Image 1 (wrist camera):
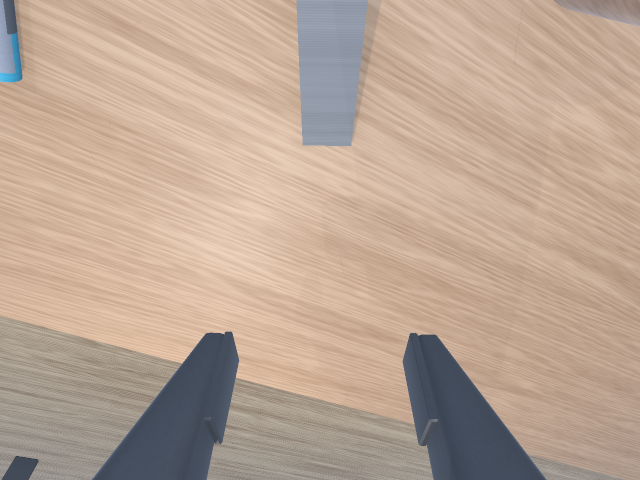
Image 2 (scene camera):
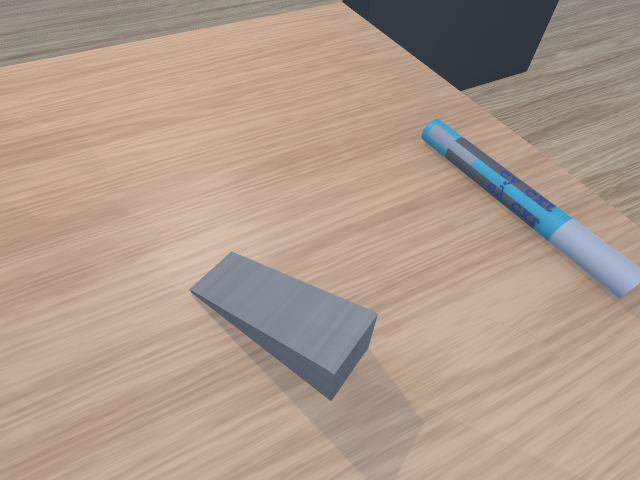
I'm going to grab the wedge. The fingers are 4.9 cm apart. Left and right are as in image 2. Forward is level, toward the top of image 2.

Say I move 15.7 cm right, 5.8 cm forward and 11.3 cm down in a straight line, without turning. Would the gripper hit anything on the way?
No
